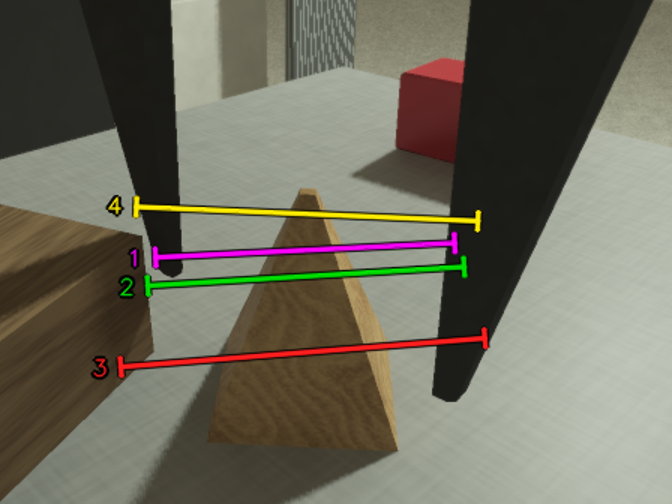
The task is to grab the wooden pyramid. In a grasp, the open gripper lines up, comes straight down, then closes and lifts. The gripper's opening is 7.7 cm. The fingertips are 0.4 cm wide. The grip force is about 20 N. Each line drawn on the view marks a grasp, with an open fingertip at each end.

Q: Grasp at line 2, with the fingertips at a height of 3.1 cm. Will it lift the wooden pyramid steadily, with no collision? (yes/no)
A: yes
